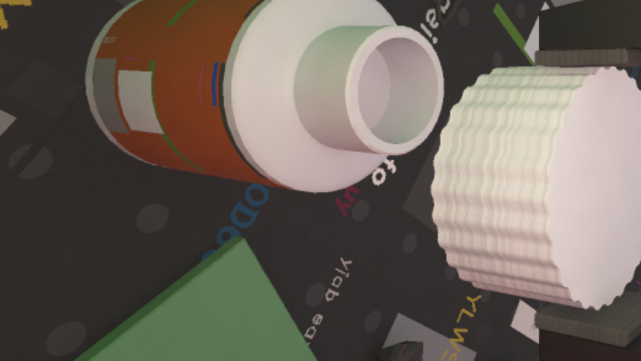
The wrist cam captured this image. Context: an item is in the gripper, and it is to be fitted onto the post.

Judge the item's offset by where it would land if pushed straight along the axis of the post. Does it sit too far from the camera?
No.
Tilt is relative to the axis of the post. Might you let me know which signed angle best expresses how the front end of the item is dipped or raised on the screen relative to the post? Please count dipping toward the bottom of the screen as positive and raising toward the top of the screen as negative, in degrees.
+2°
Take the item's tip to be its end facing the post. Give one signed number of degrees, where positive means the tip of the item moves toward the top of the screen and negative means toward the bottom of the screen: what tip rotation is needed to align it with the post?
2
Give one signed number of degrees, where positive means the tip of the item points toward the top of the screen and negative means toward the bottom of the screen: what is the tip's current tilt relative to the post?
-2
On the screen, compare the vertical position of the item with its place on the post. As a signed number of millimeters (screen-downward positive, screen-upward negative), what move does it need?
-15.9 mm
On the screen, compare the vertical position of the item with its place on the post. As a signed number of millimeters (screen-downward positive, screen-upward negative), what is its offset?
+15.9 mm
